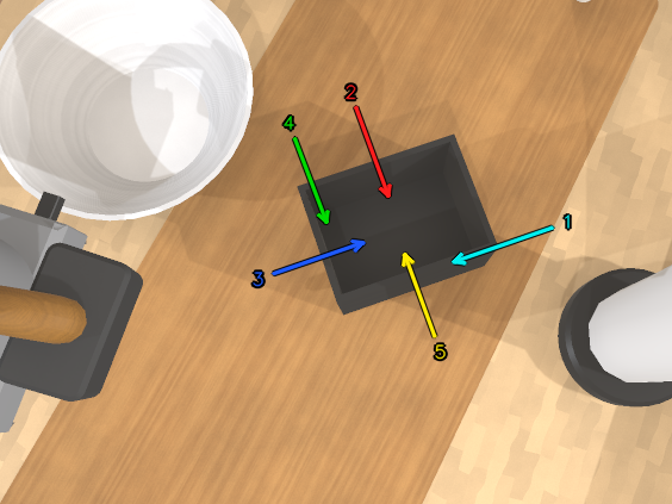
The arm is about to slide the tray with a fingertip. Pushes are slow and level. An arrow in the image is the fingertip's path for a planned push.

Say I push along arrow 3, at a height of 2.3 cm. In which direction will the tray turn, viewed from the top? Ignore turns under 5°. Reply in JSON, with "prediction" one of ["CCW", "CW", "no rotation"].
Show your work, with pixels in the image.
The push goes from [273, 273] to [362, 242].
In the image, it goes mostly right.
The center of mass is at [396, 230].
The push's line passes through the center of mass.
Pushing right, through the center of mass, slides it with almost no turn.
Answer: {"prediction": "no rotation"}
